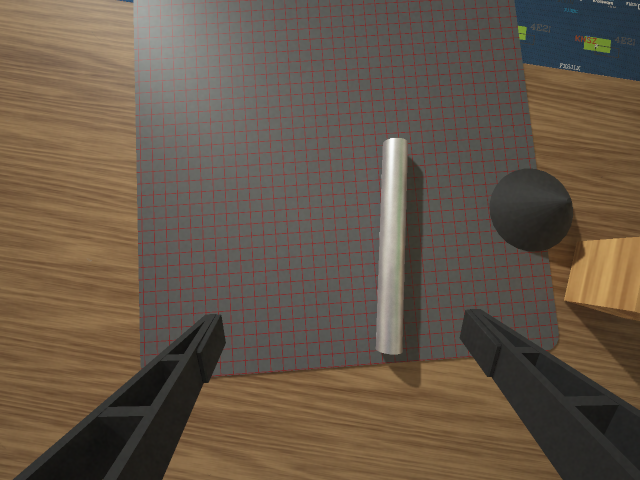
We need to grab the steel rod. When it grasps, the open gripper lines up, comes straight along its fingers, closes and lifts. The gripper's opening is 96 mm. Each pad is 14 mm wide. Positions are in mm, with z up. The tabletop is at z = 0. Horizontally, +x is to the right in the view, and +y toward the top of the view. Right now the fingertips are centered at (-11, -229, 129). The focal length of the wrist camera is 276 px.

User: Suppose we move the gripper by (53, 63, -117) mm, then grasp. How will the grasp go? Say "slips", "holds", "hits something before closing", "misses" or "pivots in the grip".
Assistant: holds

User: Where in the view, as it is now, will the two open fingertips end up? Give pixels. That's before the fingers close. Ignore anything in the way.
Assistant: (335, 218) and (448, 217)

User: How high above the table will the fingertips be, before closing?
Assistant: 12 mm
